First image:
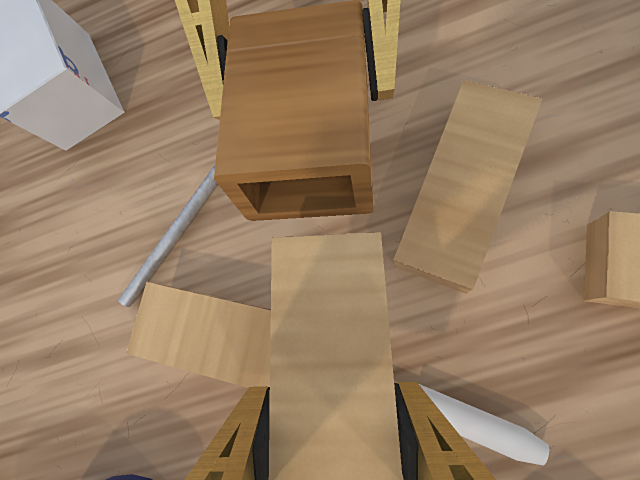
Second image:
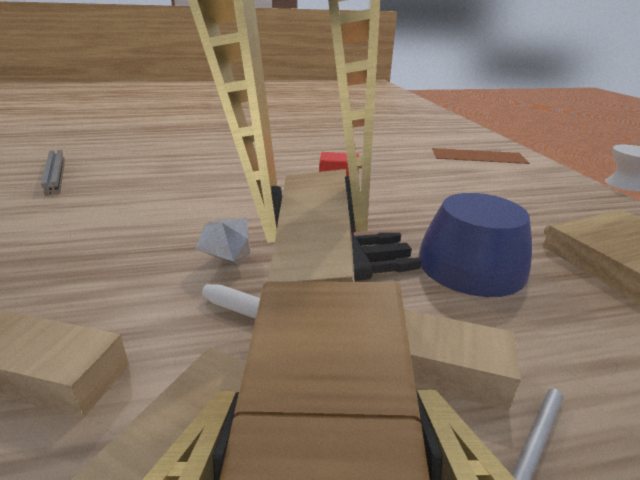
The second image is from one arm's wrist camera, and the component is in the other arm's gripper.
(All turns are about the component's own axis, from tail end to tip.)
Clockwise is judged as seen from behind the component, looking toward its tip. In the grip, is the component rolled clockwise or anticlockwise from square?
anticlockwise
